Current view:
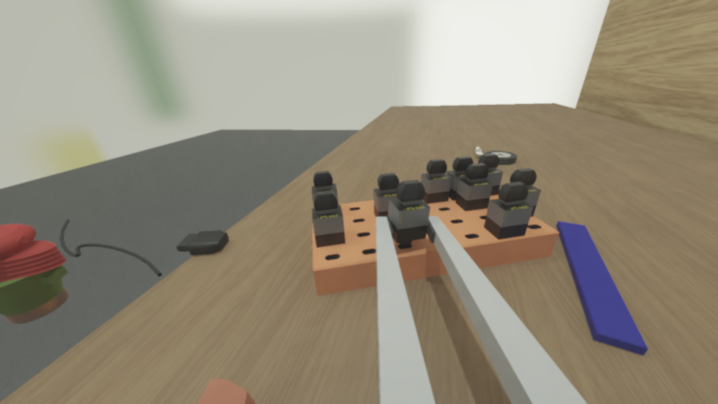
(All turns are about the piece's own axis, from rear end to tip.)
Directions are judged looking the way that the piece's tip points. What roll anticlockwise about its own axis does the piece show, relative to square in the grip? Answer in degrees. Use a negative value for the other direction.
14
